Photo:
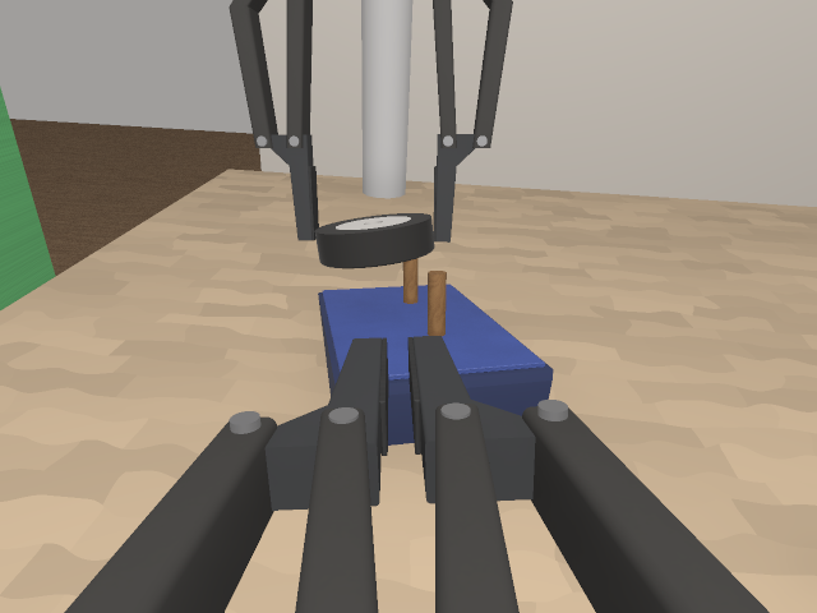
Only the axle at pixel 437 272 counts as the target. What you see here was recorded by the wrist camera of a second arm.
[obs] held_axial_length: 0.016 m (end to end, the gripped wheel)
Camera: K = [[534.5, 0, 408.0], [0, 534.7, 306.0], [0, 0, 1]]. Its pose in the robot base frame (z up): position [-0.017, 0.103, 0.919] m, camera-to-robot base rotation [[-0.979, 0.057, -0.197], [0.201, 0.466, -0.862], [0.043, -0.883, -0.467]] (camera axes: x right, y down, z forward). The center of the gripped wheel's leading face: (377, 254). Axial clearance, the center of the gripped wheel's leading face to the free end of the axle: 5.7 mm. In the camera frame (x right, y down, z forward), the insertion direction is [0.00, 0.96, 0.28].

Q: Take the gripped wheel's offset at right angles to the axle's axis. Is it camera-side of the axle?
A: No.

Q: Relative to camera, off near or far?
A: Far

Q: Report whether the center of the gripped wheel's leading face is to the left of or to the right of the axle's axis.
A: left

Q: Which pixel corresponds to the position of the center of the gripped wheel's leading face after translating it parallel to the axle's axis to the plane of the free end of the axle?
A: (377, 266)

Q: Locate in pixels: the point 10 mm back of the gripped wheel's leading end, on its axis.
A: (374, 234)

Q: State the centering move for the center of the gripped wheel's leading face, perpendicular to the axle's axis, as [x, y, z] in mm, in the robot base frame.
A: [-25.3, 19.9, 4.3]

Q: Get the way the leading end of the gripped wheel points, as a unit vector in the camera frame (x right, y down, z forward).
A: [0.11, 0.95, 0.29]

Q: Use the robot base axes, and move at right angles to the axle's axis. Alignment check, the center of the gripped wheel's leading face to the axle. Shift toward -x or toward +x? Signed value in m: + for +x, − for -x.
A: -0.0253

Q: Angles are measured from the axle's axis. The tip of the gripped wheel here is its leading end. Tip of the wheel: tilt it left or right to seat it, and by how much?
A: Left by 7°

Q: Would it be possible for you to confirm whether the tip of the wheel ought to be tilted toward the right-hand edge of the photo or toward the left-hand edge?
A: It ought to be tilted toward the left-hand edge.

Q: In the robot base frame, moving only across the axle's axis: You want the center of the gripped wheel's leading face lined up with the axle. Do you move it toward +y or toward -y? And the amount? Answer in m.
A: 0.0199 m +y

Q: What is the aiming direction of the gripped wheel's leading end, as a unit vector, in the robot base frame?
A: [-0.11, 0.22, -0.97]

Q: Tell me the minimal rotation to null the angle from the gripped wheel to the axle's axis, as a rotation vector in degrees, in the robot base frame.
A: [-1, -6, -1]
